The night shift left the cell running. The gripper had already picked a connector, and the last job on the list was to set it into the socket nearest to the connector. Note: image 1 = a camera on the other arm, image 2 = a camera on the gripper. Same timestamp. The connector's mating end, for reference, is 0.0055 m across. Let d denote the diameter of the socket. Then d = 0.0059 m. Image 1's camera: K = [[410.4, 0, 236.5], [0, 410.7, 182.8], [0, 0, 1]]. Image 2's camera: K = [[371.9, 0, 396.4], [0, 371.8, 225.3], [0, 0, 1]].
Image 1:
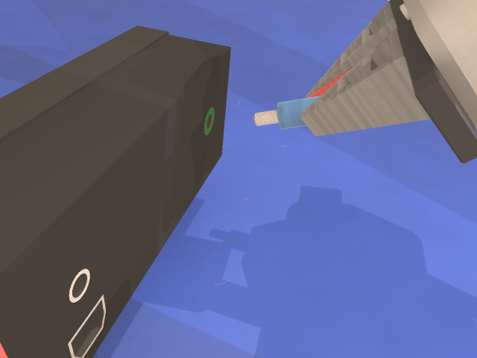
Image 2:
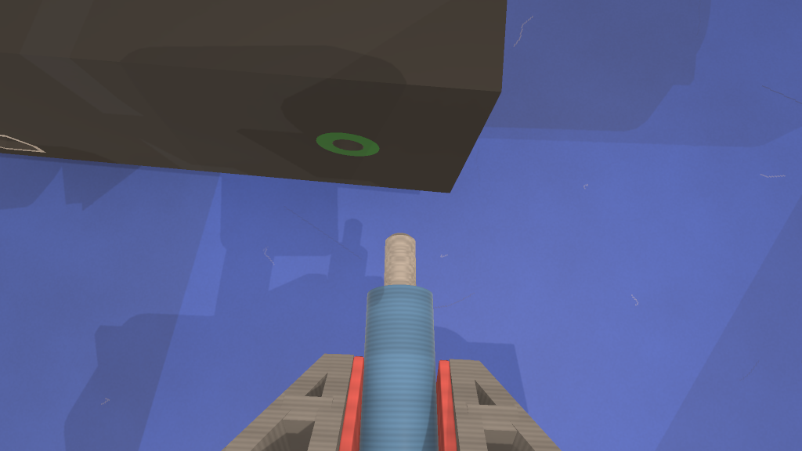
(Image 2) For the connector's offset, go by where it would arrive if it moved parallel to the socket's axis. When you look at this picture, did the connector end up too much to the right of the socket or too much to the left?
right
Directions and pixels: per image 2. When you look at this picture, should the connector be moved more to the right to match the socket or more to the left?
left
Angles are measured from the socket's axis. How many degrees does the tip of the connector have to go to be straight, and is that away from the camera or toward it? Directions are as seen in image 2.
21°, toward the camera
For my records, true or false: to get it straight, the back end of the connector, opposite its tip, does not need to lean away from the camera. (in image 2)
False
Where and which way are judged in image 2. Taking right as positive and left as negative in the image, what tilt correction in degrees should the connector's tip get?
3°
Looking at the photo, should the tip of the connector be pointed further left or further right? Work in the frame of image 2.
It should be pointed further right.
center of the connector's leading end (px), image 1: (254, 119)
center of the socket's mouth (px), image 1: (209, 121)
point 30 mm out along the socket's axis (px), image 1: (280, 137)
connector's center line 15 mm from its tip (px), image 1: (289, 114)
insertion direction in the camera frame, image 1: [-0.95, -0.25, 0.18]
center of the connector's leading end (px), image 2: (400, 237)
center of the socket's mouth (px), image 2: (348, 145)
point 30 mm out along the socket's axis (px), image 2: (328, 307)
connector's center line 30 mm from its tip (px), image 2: (399, 423)
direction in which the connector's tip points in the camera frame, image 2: [0.01, -0.88, 0.48]
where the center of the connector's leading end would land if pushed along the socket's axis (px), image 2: (408, 152)
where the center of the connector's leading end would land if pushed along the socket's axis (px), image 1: (218, 111)
